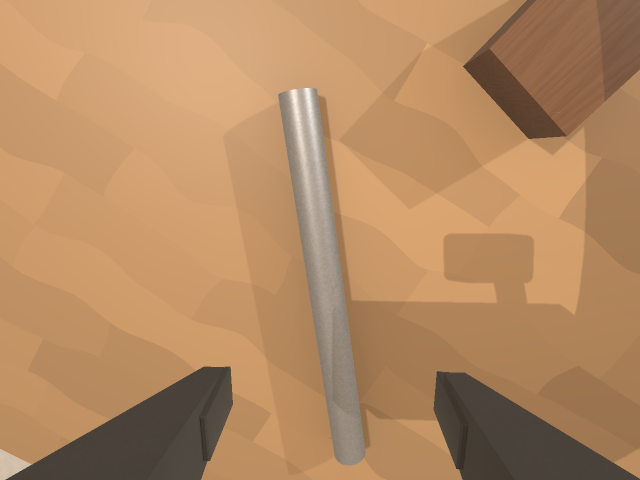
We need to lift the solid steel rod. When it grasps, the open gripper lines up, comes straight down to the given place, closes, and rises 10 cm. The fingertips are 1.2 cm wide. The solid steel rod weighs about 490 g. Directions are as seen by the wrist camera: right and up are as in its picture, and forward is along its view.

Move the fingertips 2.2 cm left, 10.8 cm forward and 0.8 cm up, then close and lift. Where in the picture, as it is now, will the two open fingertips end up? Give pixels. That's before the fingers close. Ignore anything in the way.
(238, 294) and (333, 295)

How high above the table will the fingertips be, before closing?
1.0 cm

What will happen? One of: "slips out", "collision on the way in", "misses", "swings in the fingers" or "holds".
collision on the way in
